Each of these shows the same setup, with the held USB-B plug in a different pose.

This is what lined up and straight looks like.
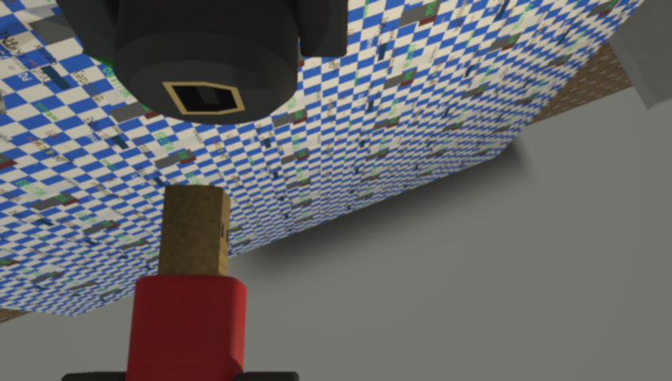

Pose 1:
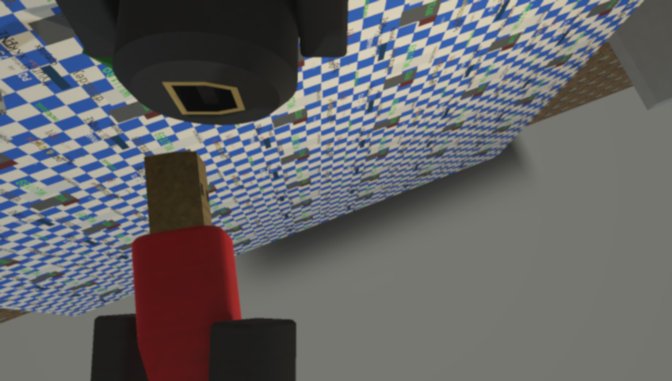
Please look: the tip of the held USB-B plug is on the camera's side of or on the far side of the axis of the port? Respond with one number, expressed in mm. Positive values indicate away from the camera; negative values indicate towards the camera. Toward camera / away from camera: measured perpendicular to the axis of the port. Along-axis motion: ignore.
7.6

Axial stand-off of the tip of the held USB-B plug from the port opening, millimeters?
7.1 mm

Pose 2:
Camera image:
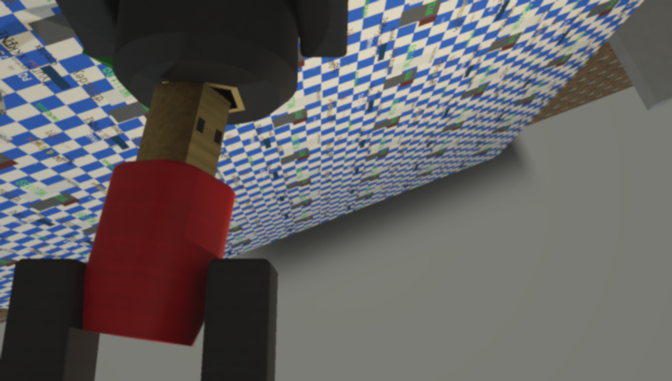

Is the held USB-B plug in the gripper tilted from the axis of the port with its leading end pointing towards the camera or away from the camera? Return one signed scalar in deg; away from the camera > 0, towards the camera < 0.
0

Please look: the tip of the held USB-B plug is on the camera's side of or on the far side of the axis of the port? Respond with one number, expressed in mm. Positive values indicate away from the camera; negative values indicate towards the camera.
-4.2

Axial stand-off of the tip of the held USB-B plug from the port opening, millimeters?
1.5 mm

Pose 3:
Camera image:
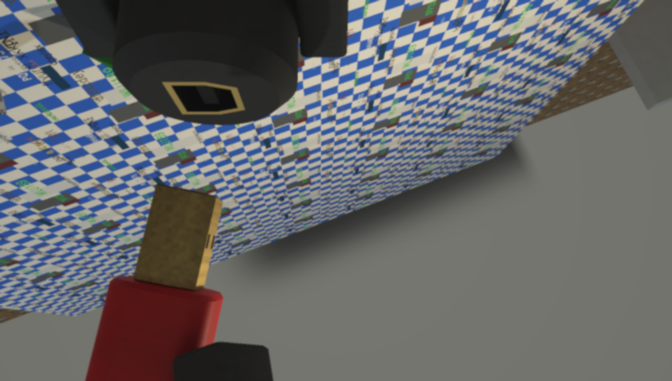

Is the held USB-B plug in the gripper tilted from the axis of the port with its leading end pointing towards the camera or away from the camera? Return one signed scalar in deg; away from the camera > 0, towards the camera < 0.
-11

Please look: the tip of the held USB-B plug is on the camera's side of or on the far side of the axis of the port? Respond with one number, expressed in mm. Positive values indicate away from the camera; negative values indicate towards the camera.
-3.5

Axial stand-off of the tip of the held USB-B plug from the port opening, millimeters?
15.0 mm

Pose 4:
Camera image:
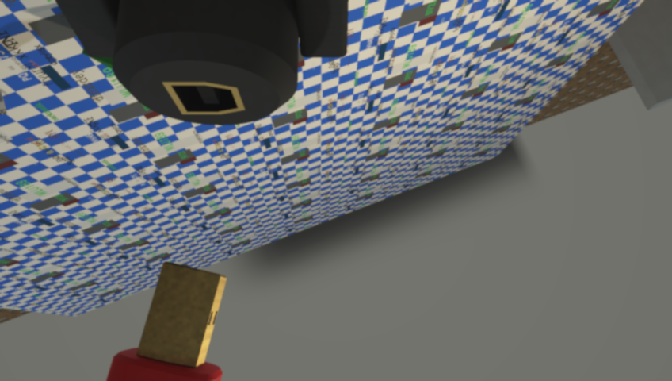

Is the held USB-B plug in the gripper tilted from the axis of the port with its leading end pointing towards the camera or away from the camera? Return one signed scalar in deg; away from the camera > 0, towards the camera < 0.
-7

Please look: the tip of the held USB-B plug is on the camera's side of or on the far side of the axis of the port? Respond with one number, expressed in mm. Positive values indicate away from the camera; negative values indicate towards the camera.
1.7

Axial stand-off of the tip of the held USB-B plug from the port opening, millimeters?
24.1 mm

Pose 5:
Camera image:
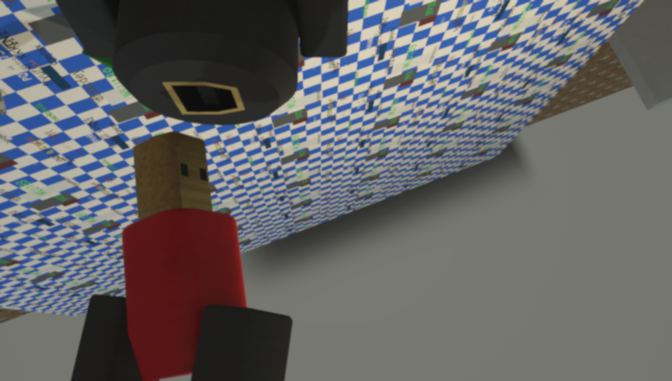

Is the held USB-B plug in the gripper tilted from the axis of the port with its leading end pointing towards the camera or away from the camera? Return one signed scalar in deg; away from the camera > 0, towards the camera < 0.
3

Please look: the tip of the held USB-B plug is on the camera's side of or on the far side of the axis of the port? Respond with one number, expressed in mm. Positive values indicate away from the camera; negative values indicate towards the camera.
4.1

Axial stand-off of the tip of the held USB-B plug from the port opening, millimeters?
5.7 mm
